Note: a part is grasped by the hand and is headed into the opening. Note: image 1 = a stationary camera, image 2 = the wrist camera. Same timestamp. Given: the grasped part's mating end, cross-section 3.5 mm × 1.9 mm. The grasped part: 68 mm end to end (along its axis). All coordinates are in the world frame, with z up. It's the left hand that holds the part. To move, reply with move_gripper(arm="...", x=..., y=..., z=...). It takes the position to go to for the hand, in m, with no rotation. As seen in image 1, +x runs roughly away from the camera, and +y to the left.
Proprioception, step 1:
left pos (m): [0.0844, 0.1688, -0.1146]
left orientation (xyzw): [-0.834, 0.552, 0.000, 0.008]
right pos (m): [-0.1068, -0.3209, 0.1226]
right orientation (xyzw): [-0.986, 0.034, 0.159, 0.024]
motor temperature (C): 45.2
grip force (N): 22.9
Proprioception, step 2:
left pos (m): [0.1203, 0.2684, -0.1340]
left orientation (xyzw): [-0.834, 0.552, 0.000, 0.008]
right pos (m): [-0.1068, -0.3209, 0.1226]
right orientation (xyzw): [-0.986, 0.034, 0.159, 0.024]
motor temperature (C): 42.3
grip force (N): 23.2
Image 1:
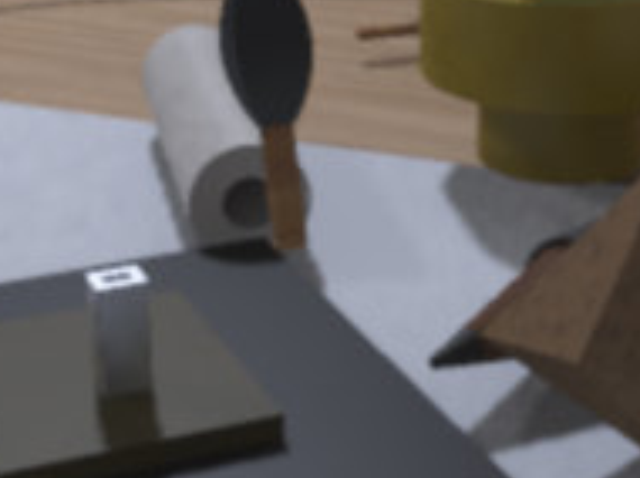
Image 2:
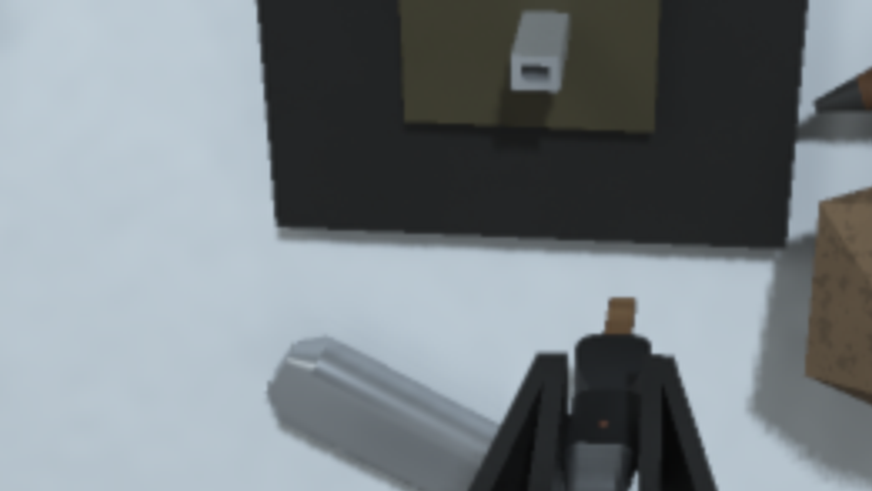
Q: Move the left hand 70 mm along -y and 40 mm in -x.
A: move_gripper(arm="left", x=0.0803, y=0.1984, z=-0.1340)
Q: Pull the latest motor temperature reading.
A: 42.3 C
